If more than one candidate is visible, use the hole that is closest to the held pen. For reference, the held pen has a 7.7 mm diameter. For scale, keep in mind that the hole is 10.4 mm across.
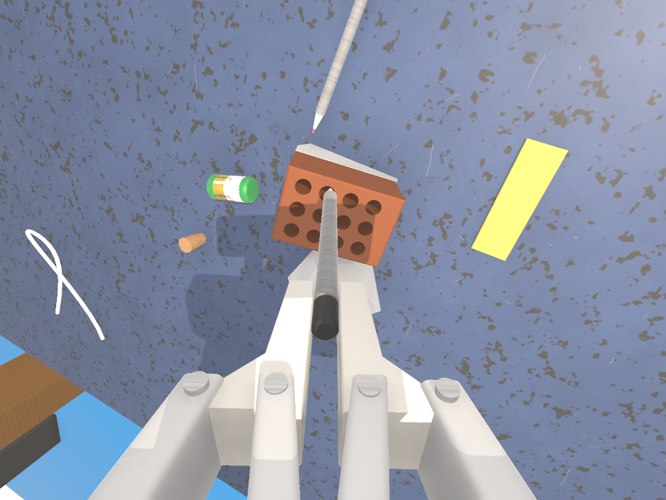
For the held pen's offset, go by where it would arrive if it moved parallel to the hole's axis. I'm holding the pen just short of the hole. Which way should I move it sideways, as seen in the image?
Left.

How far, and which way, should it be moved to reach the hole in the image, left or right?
2 mm left

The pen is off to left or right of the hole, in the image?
Right

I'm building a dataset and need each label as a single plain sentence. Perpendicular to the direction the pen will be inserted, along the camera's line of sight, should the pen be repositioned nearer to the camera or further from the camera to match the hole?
It should be repositioned further from the camera.

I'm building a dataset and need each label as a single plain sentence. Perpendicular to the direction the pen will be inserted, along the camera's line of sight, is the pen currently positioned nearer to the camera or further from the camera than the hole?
It is positioned nearer to the camera.

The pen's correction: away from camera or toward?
Away from the camera.
